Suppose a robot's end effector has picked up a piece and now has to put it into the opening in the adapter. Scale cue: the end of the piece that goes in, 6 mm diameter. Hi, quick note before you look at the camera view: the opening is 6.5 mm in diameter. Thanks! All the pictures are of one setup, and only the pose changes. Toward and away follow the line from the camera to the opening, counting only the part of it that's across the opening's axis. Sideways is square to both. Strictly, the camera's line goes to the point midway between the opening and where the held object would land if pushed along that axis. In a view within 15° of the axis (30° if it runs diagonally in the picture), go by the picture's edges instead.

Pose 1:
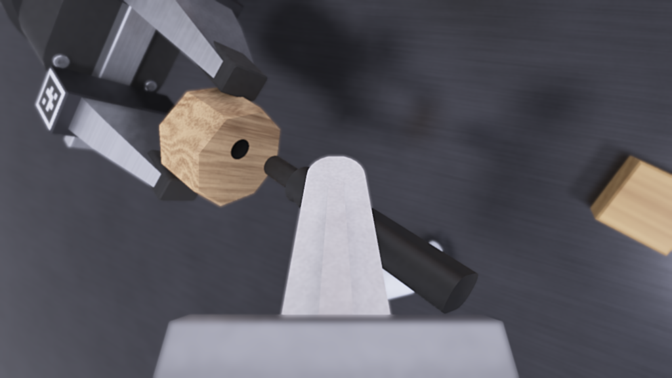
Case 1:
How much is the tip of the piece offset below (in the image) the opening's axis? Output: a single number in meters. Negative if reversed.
-0.002
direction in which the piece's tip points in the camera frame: [-0.68, -0.43, 0.59]

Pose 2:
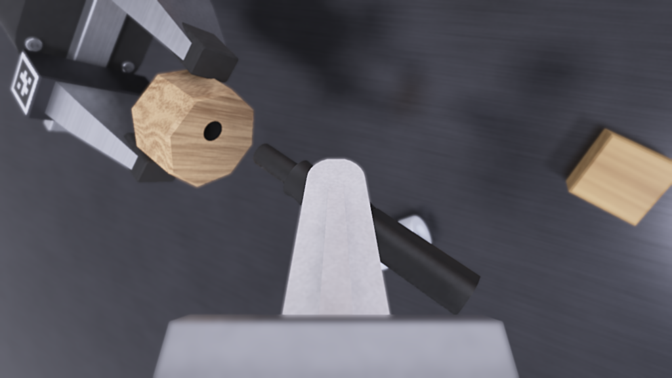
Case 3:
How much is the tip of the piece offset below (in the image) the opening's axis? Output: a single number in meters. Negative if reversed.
-0.003
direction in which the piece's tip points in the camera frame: [-0.78, -0.52, 0.33]

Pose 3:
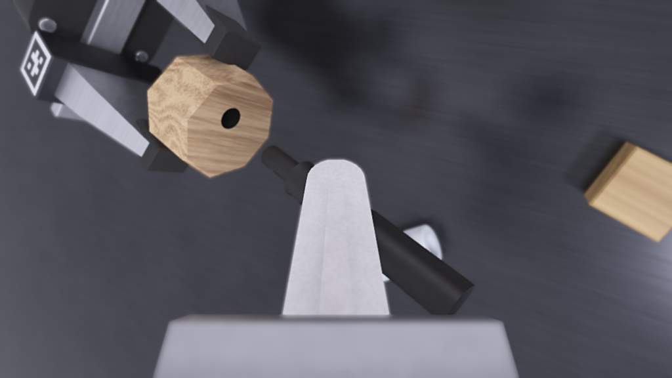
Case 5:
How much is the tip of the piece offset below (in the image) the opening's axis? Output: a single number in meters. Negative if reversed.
0.002
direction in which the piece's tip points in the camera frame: [-0.70, -0.53, 0.48]

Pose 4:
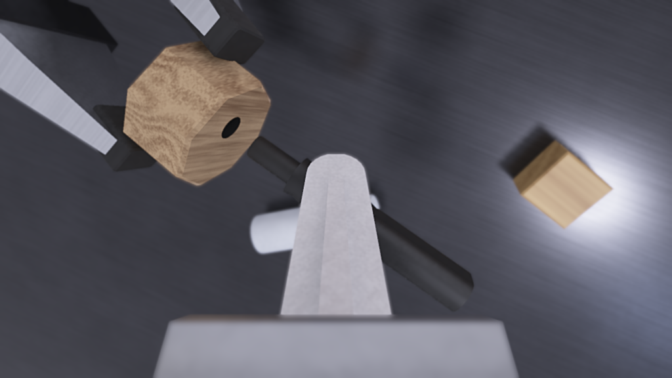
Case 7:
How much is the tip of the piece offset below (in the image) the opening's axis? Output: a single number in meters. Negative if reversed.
0.000
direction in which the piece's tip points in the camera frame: [-0.82, -0.57, 0.06]
